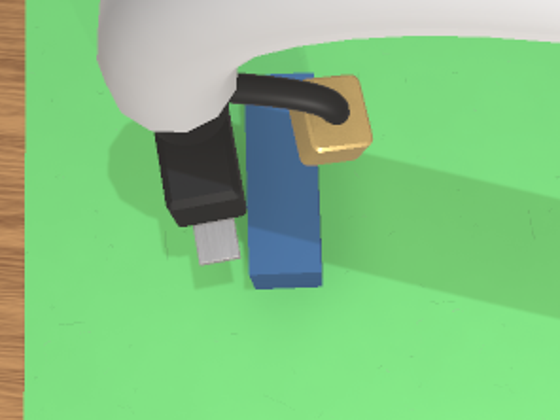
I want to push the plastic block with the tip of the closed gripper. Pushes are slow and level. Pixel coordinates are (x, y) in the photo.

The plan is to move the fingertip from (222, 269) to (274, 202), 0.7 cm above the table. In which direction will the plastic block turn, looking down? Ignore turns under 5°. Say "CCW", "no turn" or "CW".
CCW
